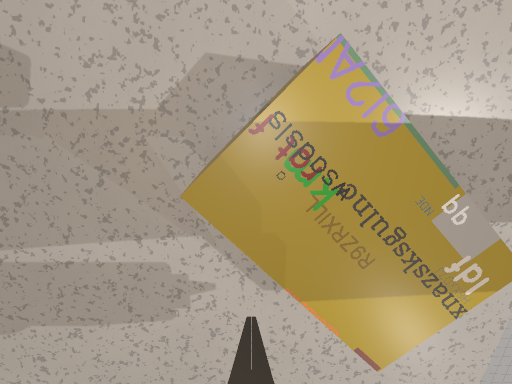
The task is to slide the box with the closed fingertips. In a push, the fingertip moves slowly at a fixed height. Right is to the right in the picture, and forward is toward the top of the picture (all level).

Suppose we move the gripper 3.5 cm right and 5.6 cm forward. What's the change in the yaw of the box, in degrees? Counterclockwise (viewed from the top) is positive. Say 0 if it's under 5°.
0

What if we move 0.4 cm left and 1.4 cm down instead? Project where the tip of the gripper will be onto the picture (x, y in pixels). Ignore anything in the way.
[244, 302]

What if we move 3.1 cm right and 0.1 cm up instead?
[306, 319]

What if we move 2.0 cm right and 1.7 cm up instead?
[292, 344]

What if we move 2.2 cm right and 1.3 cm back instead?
[289, 338]
